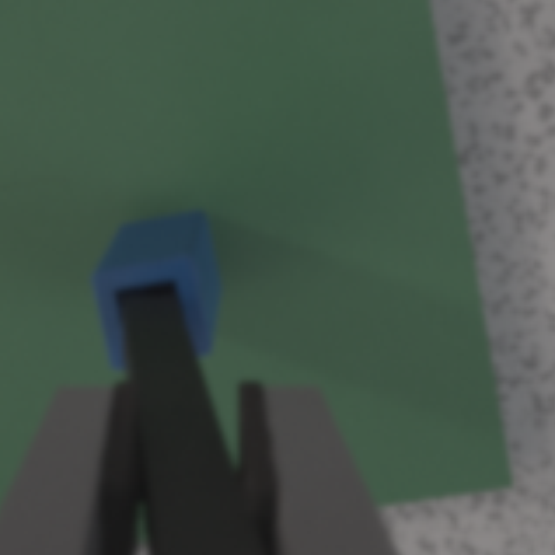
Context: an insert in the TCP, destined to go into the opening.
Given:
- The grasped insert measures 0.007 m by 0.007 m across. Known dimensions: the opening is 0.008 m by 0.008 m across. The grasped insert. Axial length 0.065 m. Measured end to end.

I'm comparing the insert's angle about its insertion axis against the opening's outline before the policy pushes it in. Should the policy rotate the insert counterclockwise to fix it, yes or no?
Yes.

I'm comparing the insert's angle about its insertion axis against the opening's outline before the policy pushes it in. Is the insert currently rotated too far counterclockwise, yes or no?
No.

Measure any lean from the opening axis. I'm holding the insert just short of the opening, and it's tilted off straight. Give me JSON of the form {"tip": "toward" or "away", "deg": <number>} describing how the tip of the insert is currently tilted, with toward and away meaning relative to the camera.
{"tip": "away", "deg": 5.5}

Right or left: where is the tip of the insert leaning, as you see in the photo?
left

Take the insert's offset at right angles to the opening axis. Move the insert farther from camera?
No

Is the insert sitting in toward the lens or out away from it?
out

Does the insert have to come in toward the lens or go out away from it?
in
